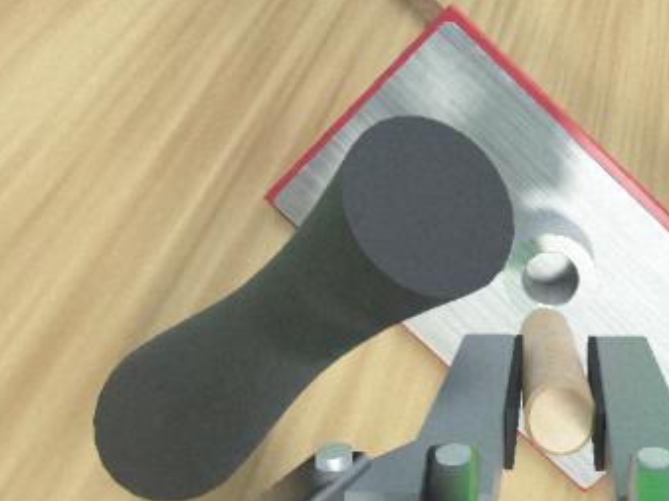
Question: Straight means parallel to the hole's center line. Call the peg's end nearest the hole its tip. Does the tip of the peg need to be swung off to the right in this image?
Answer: Yes.

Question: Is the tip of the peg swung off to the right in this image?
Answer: No.

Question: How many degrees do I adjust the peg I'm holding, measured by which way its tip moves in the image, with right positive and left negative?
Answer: 3°

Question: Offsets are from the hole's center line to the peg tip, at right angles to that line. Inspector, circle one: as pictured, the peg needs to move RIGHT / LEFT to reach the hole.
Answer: Right

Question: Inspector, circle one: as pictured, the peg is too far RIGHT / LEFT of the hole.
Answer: Left

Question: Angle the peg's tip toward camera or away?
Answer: toward

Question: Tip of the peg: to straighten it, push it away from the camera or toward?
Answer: Toward

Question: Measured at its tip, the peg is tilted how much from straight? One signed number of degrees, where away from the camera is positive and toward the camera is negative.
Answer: +14°

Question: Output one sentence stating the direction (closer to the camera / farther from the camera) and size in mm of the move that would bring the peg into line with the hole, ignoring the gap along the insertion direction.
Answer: Move it 1 mm farther from the camera.

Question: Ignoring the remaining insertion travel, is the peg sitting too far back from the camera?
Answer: No.

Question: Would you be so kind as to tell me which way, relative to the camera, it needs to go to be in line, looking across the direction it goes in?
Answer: Away from the camera
